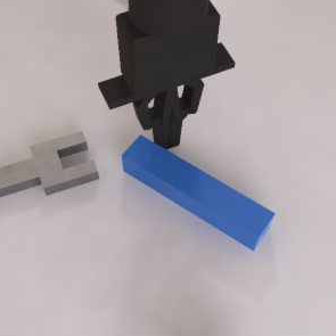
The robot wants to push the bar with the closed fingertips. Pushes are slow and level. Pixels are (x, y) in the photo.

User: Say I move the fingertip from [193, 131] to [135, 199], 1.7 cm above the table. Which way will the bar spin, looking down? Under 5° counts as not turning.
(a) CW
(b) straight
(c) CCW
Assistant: c
